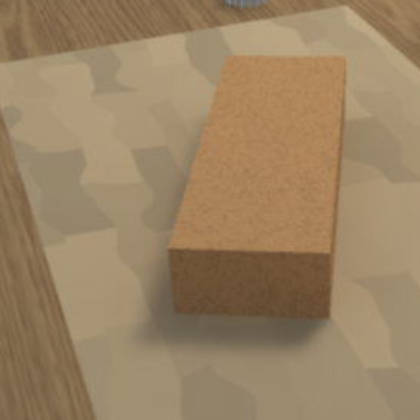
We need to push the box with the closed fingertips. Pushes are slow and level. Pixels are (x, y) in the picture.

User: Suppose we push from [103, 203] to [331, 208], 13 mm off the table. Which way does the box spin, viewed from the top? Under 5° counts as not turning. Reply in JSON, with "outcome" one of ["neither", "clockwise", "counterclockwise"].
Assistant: {"outcome": "counterclockwise"}
